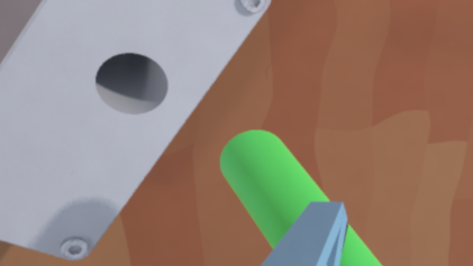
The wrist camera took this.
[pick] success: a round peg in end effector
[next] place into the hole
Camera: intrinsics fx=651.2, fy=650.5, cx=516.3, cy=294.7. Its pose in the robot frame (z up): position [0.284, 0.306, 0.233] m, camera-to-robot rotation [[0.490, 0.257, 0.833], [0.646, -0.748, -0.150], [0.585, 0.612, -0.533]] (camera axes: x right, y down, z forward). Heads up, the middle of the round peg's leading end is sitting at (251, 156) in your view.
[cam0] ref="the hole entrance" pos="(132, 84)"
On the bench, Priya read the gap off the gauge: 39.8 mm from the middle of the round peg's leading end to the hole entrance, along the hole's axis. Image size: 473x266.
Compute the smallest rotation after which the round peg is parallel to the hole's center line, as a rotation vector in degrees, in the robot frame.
[0, 0, 0]
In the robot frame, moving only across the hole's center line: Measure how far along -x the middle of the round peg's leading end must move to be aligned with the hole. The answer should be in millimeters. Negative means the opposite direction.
15.2
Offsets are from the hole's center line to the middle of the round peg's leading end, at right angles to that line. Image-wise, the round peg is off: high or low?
Low
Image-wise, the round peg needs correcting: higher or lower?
Higher
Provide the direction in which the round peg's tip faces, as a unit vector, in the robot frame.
[0.00, 0.00, -1.00]
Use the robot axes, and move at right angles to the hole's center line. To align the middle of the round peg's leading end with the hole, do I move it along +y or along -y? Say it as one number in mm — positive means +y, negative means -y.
-8.7
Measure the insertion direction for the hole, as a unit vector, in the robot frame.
[0.00, 0.00, -1.00]
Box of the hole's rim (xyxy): [95, 52, 167, 114]
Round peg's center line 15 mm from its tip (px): (274, 187)
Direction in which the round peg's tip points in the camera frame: [-0.58, -0.61, 0.53]
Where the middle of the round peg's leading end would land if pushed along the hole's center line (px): (200, 88)
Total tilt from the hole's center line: 0.0°
